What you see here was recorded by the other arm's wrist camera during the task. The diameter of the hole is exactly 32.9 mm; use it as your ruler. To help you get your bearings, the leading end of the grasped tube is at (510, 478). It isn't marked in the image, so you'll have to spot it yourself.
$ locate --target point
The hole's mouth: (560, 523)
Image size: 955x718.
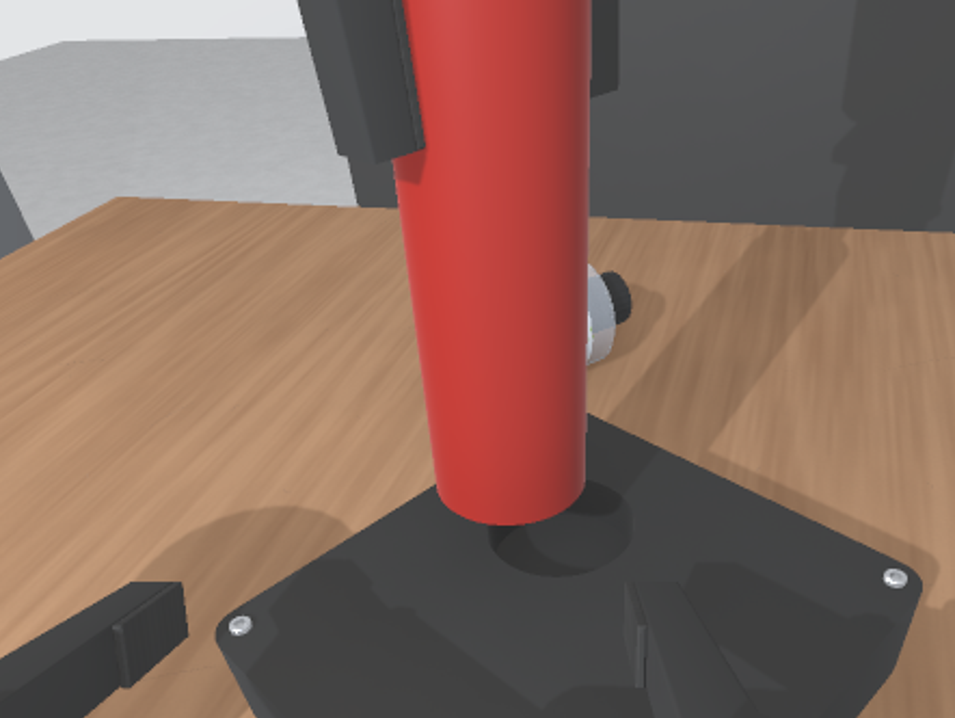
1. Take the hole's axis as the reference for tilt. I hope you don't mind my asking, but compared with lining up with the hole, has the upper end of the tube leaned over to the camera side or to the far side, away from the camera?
Far side

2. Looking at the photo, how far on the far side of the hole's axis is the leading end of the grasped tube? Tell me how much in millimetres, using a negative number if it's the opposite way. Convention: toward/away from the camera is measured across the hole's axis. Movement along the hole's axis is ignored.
-1.2

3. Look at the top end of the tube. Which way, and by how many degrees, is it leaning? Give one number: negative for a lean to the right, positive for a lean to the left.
-3°

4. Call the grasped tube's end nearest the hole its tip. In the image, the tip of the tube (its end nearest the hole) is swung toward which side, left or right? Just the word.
left

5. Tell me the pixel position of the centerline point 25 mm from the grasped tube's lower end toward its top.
(504, 369)

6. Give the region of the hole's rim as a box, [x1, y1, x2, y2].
[486, 477, 635, 576]

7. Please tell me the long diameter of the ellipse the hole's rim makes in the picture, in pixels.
149

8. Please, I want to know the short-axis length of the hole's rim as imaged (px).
98

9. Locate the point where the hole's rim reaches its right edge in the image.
(634, 516)

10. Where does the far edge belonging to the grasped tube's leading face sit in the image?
(508, 437)

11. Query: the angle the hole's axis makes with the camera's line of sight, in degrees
49

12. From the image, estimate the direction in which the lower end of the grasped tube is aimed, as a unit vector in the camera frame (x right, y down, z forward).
[0.02, 0.78, 0.63]

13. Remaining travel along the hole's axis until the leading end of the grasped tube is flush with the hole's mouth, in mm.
14.9 mm

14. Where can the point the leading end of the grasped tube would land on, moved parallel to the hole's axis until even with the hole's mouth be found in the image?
(517, 531)

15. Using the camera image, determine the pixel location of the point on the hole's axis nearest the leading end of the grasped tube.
(556, 470)

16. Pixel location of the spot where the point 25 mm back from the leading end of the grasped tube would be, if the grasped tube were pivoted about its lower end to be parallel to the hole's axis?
(498, 372)
